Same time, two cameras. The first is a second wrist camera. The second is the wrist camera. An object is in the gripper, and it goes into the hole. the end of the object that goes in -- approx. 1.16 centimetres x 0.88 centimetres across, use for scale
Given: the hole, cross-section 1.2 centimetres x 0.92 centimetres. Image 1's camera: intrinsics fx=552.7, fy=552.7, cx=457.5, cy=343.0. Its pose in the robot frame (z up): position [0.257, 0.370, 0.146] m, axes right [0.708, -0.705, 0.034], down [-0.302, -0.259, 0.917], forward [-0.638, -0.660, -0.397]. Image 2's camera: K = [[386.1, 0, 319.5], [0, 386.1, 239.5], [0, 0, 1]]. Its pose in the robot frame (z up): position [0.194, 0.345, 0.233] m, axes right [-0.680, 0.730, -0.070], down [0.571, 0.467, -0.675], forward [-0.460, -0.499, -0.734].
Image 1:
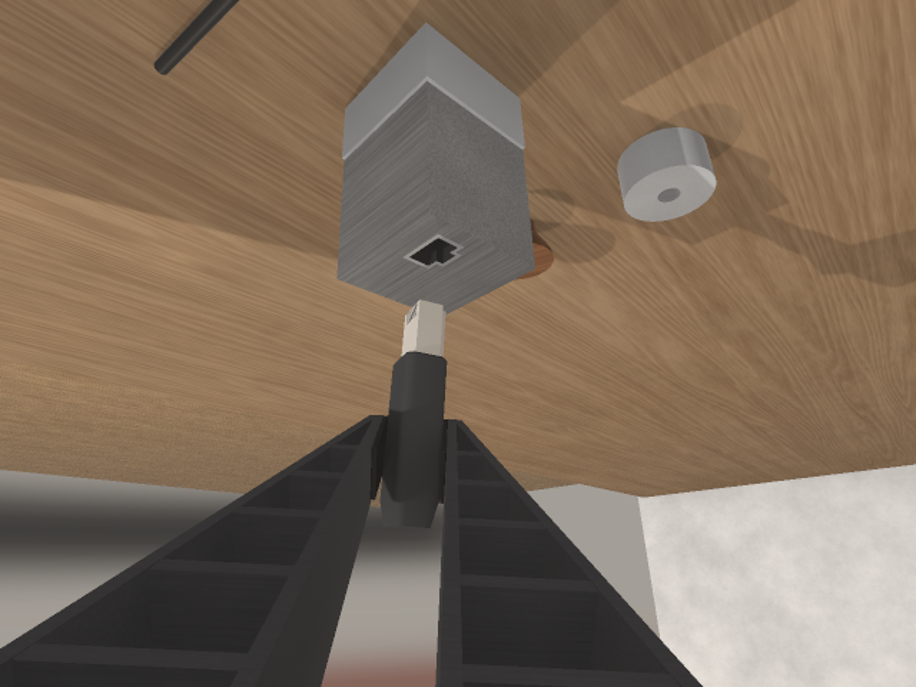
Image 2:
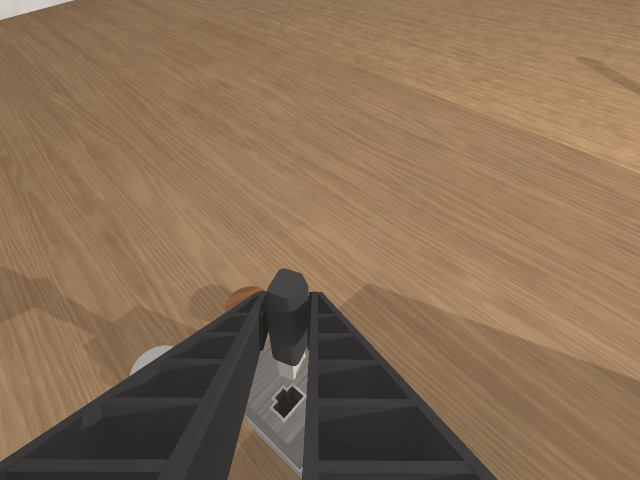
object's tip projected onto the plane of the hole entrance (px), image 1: x=423, y=273
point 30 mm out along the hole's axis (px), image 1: x=435, y=357
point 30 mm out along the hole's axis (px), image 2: x=277, y=371
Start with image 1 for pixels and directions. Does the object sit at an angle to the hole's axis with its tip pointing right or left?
right
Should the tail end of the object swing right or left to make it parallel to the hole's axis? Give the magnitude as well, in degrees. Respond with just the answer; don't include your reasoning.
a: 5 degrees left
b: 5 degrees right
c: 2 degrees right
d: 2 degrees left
b
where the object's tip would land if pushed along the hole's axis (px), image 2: x=295, y=377
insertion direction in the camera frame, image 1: [-0.03, -0.92, 0.40]
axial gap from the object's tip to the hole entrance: 1.15 cm
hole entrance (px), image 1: x=433, y=252
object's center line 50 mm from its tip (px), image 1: x=409, y=498
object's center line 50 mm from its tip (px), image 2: x=286, y=295
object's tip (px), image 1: x=423, y=309
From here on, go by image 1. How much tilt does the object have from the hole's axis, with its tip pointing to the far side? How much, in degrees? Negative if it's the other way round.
-2
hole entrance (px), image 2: x=288, y=401
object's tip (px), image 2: x=292, y=365
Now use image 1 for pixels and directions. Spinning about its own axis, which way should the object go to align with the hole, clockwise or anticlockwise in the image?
It should go clockwise.
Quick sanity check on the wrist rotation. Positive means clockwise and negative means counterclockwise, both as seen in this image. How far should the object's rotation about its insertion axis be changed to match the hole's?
19°
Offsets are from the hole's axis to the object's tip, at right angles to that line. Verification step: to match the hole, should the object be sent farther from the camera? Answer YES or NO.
NO
